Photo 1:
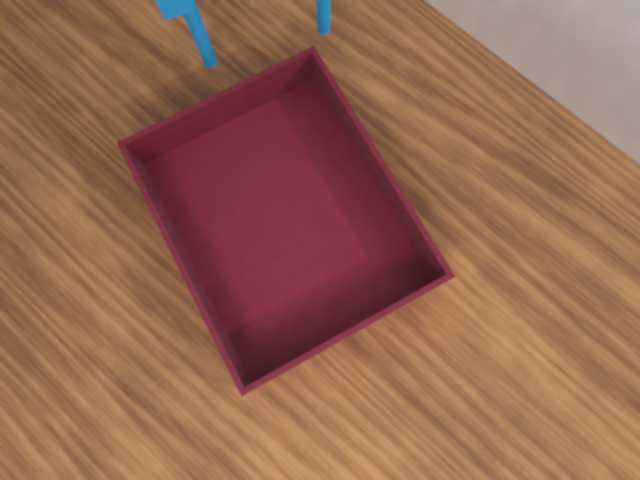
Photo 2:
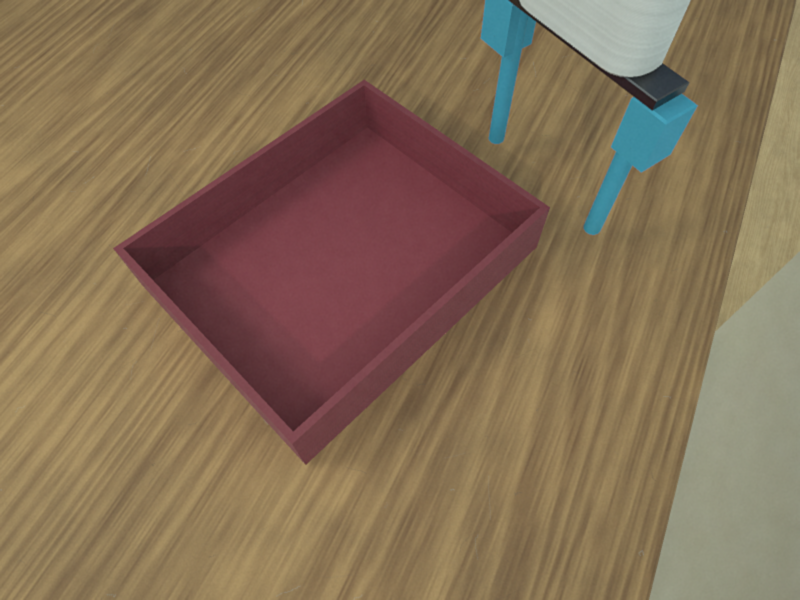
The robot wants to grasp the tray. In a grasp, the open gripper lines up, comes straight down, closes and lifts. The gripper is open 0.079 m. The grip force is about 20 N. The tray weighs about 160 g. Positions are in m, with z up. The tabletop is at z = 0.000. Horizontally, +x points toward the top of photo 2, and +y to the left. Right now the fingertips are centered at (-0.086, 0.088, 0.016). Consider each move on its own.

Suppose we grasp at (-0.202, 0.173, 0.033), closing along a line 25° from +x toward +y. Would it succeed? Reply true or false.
false

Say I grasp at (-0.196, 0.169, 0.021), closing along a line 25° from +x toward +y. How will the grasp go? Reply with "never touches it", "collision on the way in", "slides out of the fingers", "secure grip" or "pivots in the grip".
slides out of the fingers

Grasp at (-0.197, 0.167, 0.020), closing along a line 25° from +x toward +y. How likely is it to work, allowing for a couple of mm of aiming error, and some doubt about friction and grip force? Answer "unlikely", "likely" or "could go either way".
unlikely

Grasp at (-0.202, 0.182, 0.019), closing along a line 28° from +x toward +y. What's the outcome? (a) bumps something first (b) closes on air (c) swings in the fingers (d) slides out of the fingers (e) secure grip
d
